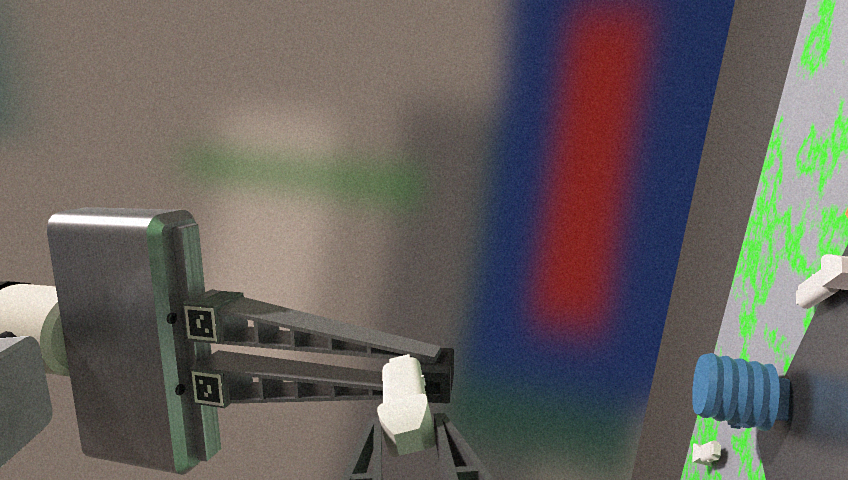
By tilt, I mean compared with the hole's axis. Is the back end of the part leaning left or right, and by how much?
Right, 11.2°

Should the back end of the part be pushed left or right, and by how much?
Left, 11.2°

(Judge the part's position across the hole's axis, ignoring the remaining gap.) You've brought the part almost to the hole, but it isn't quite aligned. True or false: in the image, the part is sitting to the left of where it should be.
True

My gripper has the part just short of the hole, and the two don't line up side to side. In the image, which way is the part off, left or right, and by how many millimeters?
Left, 13.3 mm

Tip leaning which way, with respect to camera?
Away from the camera.

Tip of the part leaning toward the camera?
No

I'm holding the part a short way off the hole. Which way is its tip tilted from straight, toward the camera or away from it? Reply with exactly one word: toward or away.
away

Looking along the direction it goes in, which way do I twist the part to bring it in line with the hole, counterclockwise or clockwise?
Twist it 11.3° clockwise.

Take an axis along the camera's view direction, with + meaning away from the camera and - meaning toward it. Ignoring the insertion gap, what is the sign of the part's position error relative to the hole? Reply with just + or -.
-

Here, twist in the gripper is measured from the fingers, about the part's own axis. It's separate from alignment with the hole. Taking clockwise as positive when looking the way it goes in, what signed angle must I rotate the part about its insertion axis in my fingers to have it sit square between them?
11.3°

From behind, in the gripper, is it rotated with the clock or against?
against

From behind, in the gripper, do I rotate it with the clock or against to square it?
with
